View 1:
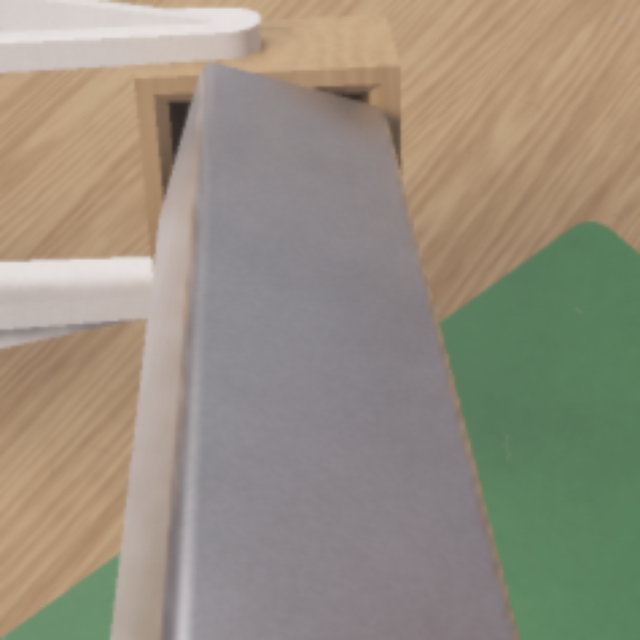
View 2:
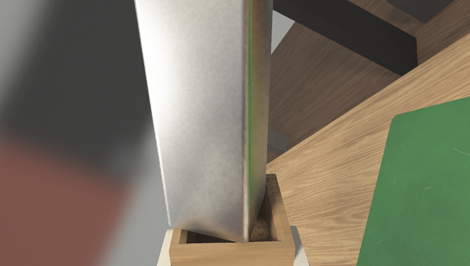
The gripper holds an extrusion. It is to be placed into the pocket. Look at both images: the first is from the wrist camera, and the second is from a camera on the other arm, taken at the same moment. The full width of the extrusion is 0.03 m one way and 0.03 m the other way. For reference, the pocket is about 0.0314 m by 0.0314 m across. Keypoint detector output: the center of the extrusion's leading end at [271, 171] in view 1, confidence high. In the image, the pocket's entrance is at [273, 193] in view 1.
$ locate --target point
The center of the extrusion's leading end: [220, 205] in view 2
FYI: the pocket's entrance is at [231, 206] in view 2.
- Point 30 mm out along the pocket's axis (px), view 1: [278, 283]
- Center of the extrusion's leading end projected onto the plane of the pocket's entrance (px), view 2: [220, 206]
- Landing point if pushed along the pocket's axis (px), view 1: [271, 169]
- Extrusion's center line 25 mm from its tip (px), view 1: [274, 242]
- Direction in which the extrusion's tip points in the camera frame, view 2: [0.02, 0.90, 0.44]
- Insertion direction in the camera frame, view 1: [-0.05, -0.46, 0.89]
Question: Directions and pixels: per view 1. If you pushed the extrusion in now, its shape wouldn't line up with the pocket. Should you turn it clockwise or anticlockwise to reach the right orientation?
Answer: Turn it anticlockwise.
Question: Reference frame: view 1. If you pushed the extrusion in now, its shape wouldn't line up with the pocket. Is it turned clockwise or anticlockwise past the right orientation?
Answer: It's turned clockwise past it.
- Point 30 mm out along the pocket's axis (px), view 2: [229, 137]
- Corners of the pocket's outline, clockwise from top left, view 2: [194, 182], [266, 180], [278, 236], [185, 239]
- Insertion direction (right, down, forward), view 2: [0.02, 0.90, 0.44]
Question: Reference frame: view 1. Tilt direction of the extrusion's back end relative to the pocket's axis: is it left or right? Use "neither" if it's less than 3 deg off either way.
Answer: neither
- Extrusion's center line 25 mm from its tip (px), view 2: [217, 149]
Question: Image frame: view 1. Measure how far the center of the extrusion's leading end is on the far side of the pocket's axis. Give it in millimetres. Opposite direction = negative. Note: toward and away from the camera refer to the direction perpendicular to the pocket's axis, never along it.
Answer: -4.2
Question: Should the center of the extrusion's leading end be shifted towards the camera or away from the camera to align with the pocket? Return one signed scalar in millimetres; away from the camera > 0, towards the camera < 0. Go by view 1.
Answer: 4.2
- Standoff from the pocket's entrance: 0.5 mm
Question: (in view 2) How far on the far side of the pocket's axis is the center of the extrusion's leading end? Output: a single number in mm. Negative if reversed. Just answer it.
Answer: -0.2
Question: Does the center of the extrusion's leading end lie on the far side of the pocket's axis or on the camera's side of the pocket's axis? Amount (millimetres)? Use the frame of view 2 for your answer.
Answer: 0.2 mm to the camera's side
